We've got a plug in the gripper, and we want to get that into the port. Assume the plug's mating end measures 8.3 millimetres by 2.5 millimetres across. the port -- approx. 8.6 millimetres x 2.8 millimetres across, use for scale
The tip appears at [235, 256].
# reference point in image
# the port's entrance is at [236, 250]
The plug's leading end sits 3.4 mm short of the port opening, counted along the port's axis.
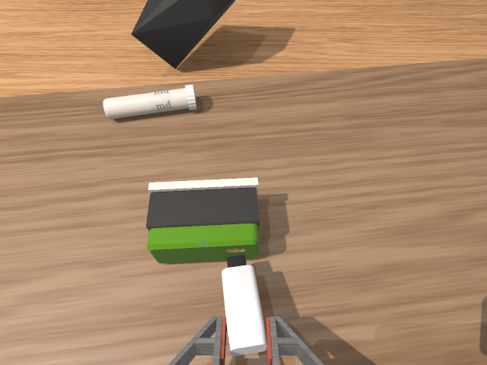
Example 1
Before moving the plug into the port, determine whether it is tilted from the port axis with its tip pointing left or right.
Left
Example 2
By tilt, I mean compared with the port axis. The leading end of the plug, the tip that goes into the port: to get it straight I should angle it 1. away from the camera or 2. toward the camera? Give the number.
2
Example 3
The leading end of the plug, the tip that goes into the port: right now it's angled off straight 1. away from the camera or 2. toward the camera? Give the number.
1
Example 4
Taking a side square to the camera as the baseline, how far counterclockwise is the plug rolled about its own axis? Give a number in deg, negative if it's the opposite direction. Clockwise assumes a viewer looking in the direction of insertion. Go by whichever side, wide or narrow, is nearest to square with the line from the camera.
-2
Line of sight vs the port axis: 69°
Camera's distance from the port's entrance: 14.8 cm
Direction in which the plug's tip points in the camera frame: [-0.14, -0.68, 0.72]
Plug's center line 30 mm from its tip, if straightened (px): [238, 330]
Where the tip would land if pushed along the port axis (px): [235, 249]
